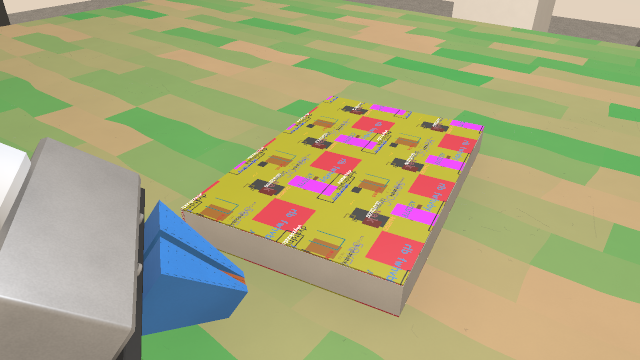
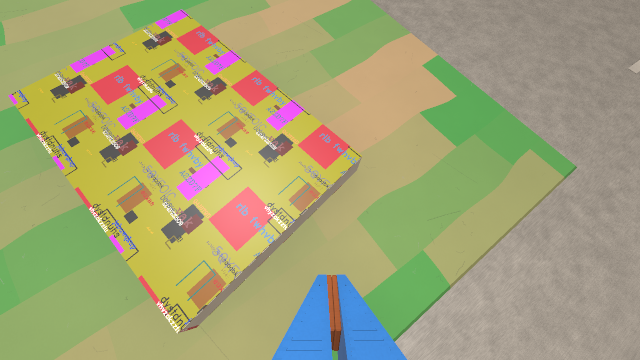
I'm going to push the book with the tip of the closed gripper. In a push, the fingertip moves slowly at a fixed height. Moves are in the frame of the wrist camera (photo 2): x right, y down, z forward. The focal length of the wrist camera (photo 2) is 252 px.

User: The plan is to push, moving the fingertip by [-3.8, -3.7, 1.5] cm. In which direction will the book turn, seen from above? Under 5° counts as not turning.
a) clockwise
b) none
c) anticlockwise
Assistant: b

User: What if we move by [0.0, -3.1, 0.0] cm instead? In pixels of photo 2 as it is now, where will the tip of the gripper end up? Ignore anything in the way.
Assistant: [330, 226]

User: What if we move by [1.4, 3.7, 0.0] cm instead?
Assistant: [357, 355]

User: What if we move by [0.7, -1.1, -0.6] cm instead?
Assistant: [345, 268]

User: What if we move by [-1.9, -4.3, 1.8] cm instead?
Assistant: [297, 201]

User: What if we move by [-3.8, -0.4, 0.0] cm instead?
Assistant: [258, 276]
